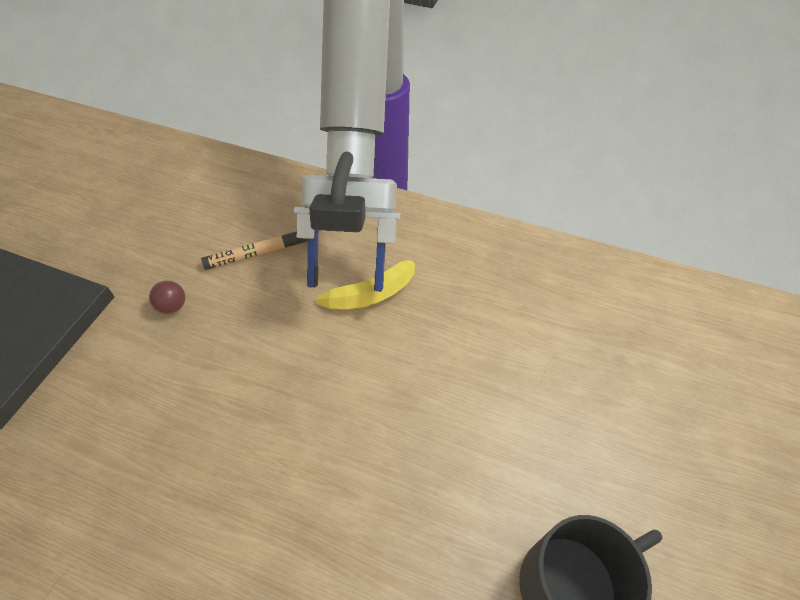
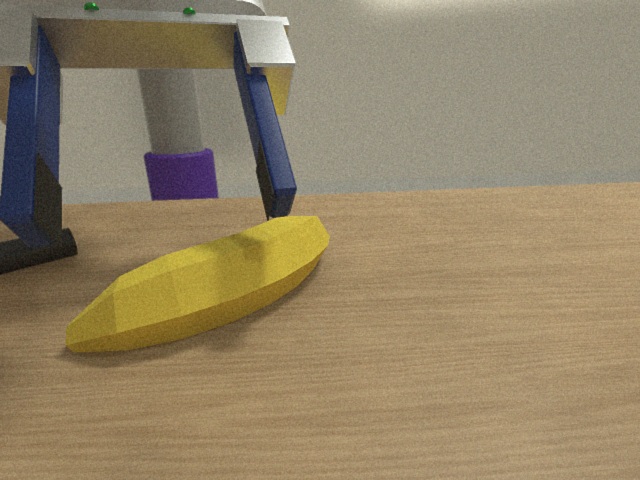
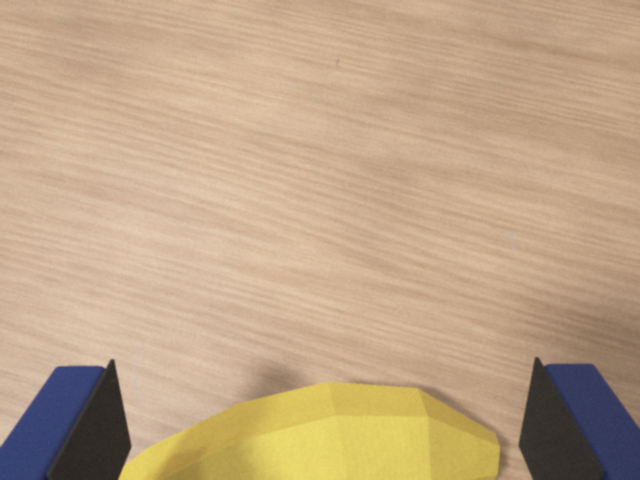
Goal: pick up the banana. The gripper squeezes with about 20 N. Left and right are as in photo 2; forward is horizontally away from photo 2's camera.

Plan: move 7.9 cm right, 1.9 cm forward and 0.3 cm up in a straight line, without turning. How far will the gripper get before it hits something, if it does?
All the way
